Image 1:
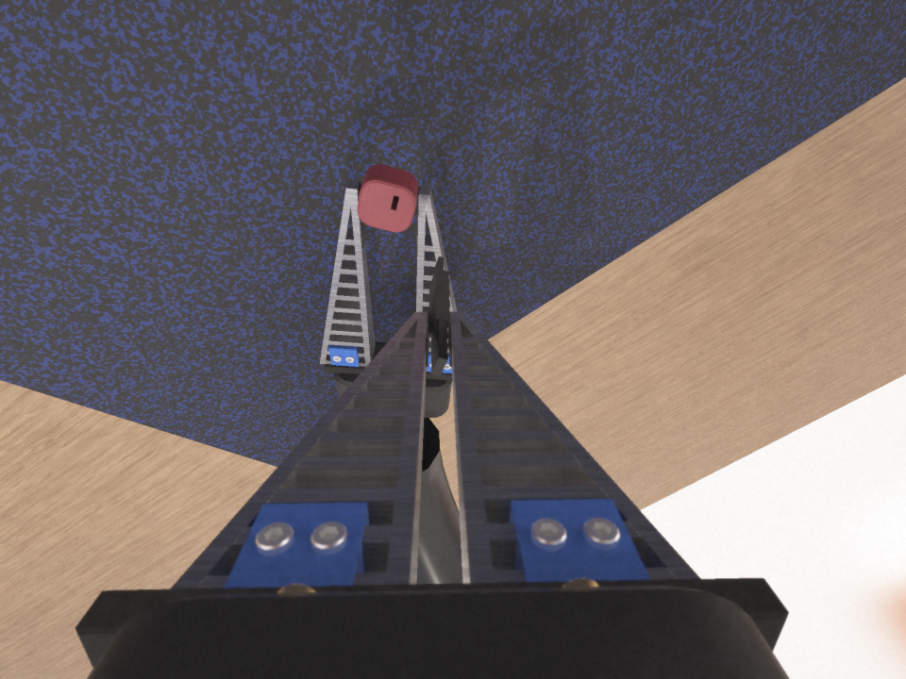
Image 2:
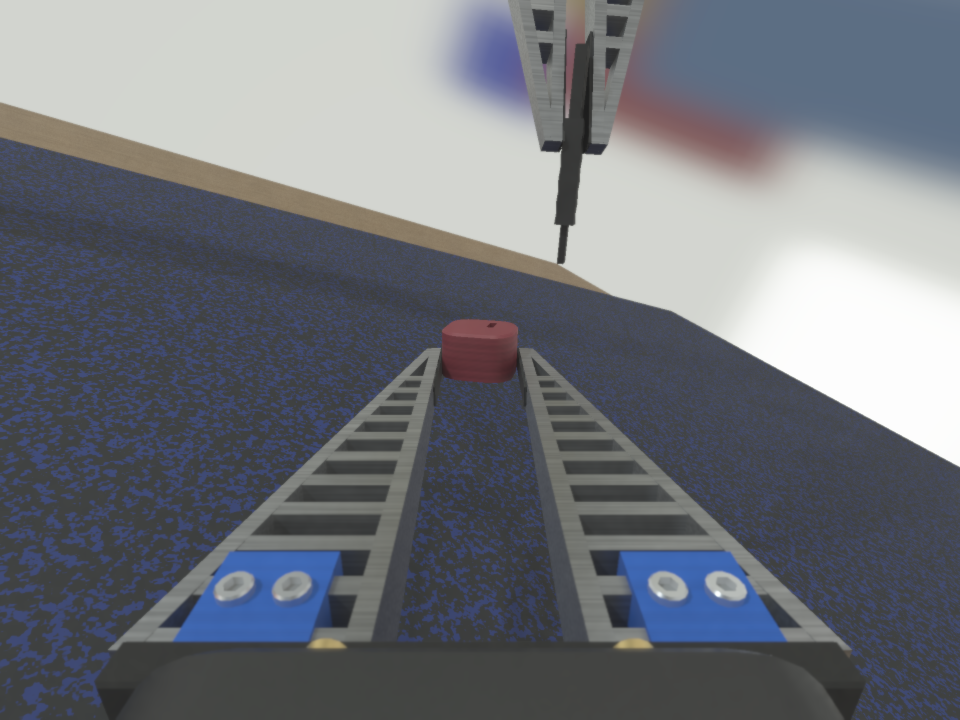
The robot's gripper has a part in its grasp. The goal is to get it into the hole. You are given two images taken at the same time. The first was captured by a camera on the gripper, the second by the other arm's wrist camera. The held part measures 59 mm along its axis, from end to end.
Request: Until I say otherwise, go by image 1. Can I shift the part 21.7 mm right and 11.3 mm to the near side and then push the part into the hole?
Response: No. That move goes the wrong way. Swing the part's rear end 2° left, pivoting on its tip. Move the part 21.7 mm left and 11.3 mm to the near side. Then slide it straight in.

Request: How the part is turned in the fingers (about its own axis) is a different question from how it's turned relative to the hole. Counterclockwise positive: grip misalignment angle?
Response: -17°

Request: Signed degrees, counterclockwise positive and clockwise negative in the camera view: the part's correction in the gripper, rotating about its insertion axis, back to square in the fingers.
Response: 17°
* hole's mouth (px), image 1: [394, 203]
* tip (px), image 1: [438, 262]
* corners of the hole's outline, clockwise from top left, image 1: [393, 195], [399, 197], [396, 210], [390, 209]
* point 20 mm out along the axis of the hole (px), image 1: [390, 227]
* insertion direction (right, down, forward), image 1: [0.01, -0.70, 0.71]
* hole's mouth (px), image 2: [491, 325]
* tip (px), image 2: [560, 262]
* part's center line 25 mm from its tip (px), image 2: [569, 177]
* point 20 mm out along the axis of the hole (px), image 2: [493, 267]
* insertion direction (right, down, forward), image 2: [-0.02, 0.95, 0.30]
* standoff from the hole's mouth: 23.3 mm
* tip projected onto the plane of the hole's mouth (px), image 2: [556, 335]
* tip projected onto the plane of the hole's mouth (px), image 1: [440, 232]
